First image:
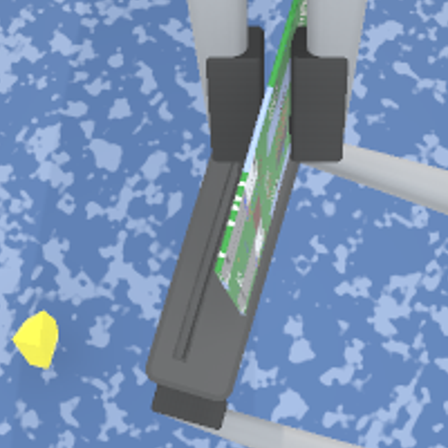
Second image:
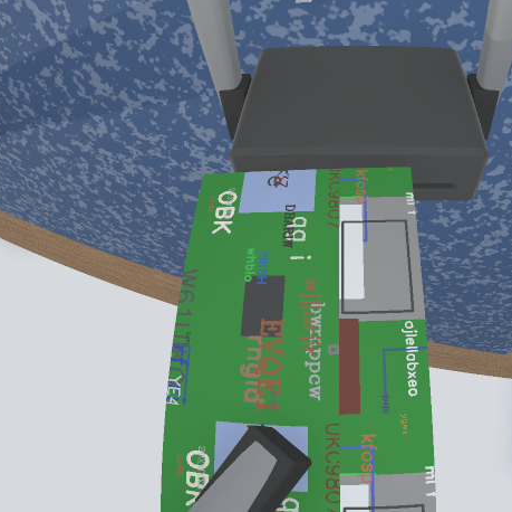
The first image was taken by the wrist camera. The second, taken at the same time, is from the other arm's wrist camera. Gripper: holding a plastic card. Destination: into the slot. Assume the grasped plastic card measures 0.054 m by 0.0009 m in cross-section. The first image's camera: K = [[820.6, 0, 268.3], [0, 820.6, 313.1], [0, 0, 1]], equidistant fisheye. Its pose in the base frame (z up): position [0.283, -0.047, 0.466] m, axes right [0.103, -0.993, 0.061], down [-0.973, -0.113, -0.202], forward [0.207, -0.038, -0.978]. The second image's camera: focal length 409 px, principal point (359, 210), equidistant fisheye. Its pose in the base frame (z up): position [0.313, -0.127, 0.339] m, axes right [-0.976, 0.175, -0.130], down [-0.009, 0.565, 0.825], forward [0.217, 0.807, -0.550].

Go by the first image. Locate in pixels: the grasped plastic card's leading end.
(272, 208)
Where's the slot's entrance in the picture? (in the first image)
(212, 249)
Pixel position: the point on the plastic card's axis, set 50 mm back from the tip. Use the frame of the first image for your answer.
(271, 155)
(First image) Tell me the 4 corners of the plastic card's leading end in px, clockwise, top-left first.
(297, 112), (300, 112), (246, 309), (242, 308)
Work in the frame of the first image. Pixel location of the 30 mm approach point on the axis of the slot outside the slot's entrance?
(211, 228)
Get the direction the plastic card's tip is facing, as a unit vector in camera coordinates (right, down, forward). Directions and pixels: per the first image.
[0.01, 0.07, 1.00]
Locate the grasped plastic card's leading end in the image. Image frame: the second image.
(303, 170)
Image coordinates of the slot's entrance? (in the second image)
(357, 187)
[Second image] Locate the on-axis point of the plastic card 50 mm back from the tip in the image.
(293, 372)
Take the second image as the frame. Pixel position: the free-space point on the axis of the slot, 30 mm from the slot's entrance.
(356, 285)
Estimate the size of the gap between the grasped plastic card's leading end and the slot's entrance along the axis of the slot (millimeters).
4 mm
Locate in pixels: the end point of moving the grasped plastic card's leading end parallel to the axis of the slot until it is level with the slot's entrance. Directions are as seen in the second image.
(305, 160)
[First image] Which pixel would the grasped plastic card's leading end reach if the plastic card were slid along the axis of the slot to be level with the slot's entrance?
(271, 211)
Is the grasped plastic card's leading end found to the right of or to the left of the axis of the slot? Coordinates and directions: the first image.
Right
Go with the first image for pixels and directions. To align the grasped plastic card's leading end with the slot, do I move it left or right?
Left
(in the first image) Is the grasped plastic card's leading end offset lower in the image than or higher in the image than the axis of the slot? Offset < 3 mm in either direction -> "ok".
Higher
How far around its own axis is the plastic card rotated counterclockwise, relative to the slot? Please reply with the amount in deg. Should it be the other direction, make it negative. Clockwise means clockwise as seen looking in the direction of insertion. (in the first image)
+1
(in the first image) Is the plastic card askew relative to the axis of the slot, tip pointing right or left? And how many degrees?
Right, 4 degrees
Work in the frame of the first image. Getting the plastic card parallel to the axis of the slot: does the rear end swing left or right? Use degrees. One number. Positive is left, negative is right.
-4
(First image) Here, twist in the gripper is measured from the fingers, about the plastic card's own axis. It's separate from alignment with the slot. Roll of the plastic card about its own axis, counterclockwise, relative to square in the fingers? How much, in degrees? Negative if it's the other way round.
-15
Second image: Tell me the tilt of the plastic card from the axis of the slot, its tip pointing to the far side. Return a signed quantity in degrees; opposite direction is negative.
-4
